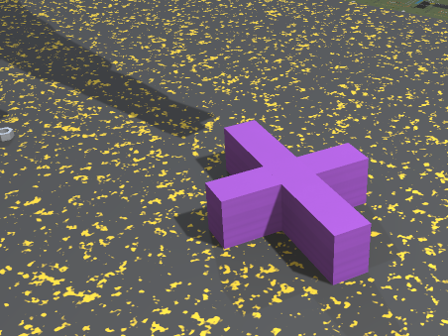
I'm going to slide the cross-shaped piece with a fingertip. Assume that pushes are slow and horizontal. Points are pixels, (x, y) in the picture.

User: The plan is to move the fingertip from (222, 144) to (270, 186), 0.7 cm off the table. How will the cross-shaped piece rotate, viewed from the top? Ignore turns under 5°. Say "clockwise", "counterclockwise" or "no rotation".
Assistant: no rotation
